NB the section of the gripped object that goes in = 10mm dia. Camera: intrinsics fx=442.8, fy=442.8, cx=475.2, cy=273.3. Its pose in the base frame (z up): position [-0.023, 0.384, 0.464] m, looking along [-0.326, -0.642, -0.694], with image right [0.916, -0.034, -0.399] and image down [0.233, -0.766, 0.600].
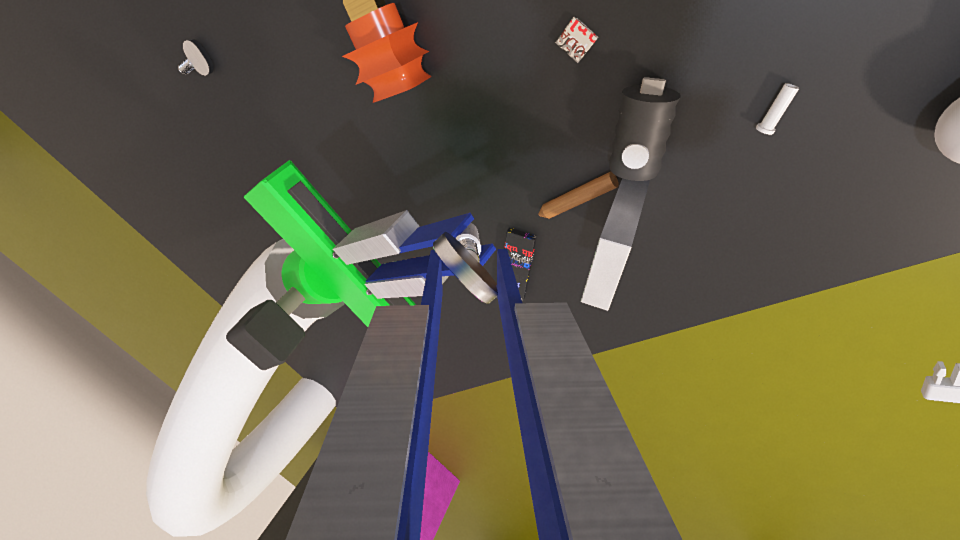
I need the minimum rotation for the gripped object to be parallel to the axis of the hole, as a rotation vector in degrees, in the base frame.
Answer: [0, 0, 0]
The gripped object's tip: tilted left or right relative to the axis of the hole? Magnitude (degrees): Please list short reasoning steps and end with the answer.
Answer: Tip at [467, 248]
30 mm back along its center line: [467, 267]
If it were straight, that would be at [467, 267]
The difference has a component of 0.8 px left
At about 2.69 px/mm, that's 0.8 / 2.69 = 0.3 mm
Its back end leans asin(0.3 / 30) = 1° that way, so its tip points right
Answer: Right, 1°
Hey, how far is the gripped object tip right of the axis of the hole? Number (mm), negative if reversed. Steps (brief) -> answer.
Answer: Tip at [467, 248], hole at [465, 248]
Gap along the axis ≈ 10.6 mm
Pushed straight in, it lands at [466, 243]
Its miss has a component of 0.9 px right
Scale that way ≈ 2.17 px/mm
Offset = 0.9 / 2.17 = 0.4 mm
Answer: 0.4
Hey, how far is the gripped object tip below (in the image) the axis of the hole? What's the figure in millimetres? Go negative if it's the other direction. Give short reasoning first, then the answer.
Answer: Tip at [467, 248], hole at [465, 248]
Gap along the axis ≈ 10.6 mm
Pushed straight in, it lands at [466, 243]
Its miss has a component of 4.9 px up in the image
Scale that way ≈ 2.12 px/mm
Offset = 4.9 / 2.12 = 2.3 mm
Answer: -2.3
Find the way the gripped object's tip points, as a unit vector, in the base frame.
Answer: [-0.40, -0.40, -0.83]
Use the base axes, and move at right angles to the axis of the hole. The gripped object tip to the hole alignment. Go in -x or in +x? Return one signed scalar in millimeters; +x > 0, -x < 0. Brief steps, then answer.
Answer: Move right ≈ -0.4 mm, along [0.91, -0.05, -0.42]
Move down in the image ≈ 2.3 mm, along [0.13, -0.92, 0.38]
x: -0.4 × 0.91 + 2.3 × 0.13 = -0.1 mm
Answer: -0.1
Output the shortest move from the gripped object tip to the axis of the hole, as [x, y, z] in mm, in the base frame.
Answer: [-0.1, -2.1, 1.1]
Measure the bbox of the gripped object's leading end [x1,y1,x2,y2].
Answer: [456, 238, 477, 259]
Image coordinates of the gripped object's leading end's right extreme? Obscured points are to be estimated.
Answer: [477, 248]
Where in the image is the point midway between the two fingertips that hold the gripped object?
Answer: [469, 270]
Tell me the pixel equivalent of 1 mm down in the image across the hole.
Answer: 2.1
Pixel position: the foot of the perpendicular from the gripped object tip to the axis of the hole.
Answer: [466, 254]
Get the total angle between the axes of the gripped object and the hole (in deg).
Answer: 1°
